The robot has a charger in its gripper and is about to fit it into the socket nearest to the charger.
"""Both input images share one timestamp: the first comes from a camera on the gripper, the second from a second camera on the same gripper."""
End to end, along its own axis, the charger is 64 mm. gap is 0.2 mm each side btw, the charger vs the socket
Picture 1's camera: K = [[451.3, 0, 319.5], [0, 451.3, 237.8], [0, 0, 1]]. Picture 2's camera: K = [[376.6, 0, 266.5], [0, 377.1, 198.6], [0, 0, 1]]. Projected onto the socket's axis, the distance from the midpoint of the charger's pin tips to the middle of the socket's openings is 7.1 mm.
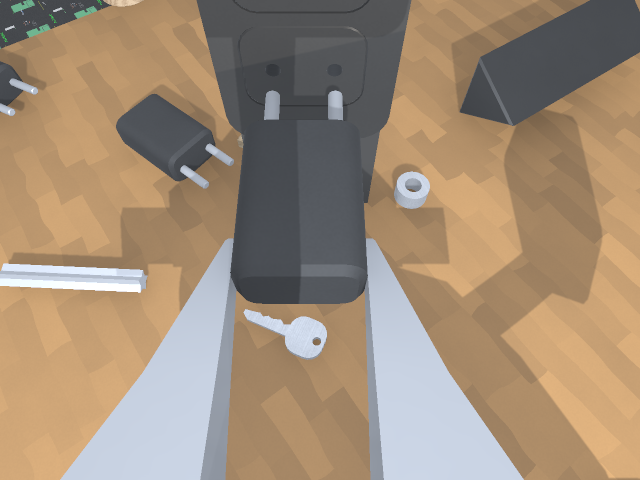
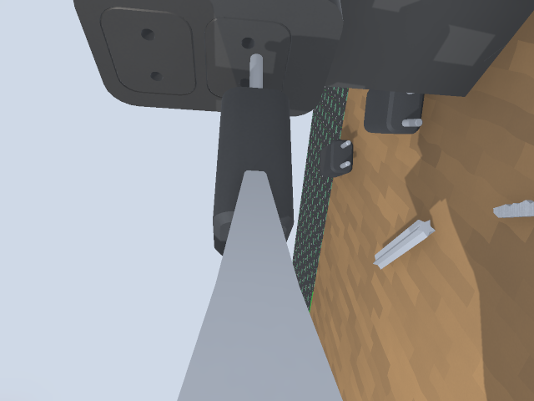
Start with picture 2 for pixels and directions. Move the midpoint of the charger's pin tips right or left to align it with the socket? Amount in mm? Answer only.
left, 3 mm
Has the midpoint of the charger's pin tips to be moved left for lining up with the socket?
yes
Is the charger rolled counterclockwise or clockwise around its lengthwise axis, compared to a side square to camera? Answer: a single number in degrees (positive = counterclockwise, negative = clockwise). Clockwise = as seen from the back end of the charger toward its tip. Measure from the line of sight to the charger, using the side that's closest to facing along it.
-3
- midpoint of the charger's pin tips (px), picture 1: [304, 94]
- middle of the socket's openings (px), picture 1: [303, 70]
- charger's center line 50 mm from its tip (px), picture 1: [300, 238]
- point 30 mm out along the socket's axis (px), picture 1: [301, 146]
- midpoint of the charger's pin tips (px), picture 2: [254, 78]
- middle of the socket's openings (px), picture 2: [246, 64]
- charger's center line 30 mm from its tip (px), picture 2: [253, 145]
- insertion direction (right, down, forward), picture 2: [0.00, -0.88, 0.47]
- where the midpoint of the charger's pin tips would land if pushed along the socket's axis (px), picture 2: [254, 64]
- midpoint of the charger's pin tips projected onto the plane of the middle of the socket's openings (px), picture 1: [304, 78]
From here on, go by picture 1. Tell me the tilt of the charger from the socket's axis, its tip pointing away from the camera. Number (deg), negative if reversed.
0
